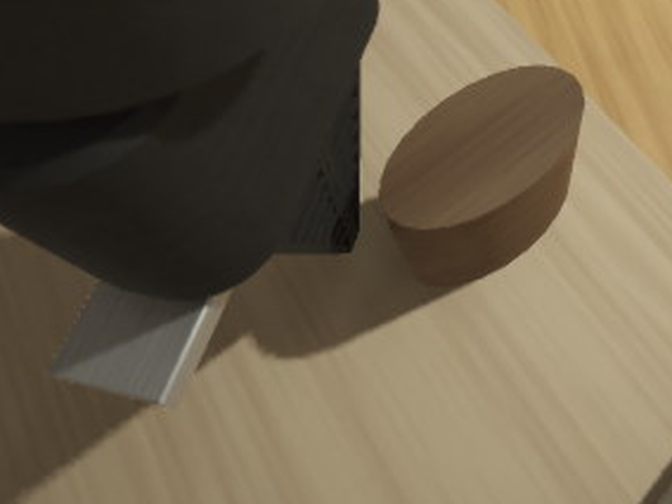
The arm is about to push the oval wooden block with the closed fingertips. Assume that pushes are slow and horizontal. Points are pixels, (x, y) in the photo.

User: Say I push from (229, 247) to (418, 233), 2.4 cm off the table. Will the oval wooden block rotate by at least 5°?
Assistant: Yes

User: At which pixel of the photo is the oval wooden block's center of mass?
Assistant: (488, 180)

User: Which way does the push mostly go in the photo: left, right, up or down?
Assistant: right
